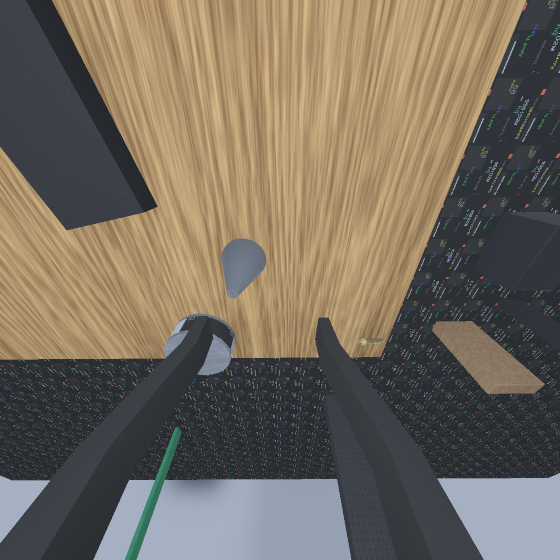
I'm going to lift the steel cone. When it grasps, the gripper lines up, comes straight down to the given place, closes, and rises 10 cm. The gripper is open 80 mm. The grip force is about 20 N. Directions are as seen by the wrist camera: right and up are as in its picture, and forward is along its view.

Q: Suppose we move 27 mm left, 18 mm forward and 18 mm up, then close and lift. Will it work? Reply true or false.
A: false

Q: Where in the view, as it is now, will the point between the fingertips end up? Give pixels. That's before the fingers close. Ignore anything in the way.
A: (233, 302)

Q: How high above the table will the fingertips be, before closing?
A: 71 mm

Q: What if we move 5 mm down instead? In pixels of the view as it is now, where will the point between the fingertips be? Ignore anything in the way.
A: (263, 334)

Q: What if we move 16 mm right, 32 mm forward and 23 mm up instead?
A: (284, 294)

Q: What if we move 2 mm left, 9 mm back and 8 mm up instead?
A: (259, 319)

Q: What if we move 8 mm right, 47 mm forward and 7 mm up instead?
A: (276, 309)
